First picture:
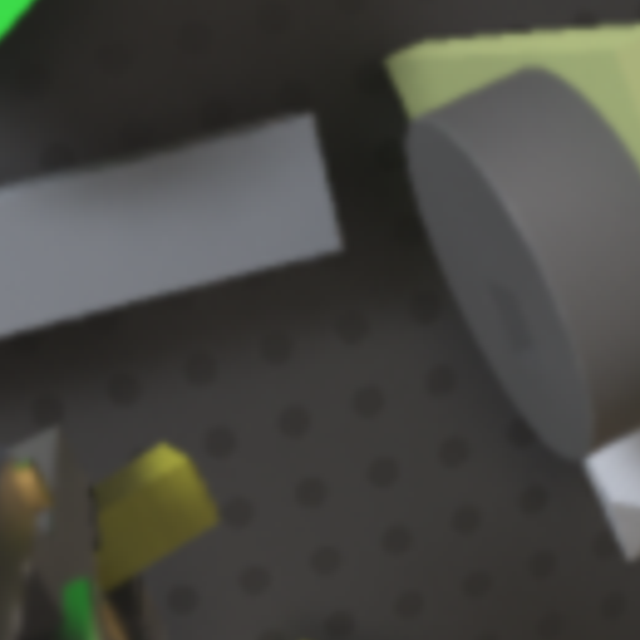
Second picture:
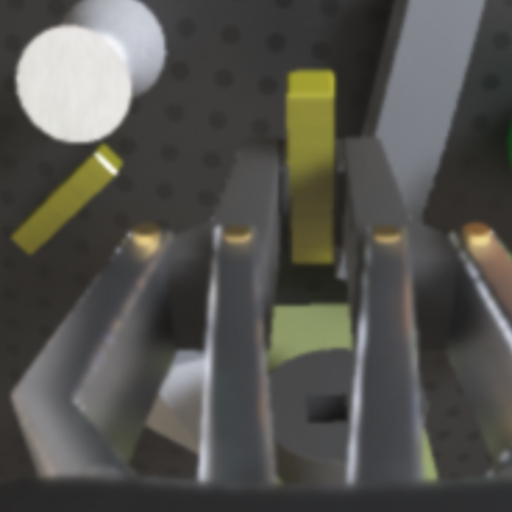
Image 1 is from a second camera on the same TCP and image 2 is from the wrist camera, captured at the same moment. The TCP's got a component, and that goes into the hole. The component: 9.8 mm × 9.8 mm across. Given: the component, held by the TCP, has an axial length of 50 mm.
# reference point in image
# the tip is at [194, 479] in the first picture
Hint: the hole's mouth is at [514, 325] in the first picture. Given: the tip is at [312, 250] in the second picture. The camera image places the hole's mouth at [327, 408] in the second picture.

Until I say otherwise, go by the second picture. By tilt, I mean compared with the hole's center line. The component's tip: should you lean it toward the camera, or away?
toward

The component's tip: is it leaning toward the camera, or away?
away

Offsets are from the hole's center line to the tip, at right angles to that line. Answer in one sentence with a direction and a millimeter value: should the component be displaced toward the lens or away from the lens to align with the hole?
It should be displaced 11 mm toward the lens.

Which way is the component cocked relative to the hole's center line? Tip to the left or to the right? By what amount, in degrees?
0 degrees
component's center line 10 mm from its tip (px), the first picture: [131, 518]
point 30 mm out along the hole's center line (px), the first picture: [301, 430]
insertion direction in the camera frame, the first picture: [0.89, -0.43, -0.15]
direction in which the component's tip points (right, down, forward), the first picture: [0.85, -0.51, 0.10]
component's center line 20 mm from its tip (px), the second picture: [311, 190]
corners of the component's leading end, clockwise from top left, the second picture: [296, 238], [329, 238], [329, 262], [295, 262]
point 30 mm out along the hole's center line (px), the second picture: [328, 323]
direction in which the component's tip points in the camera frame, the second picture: [0.01, 0.83, 0.56]
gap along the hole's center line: 45 mm
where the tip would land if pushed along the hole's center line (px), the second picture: [312, 383]
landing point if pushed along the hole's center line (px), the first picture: [496, 333]
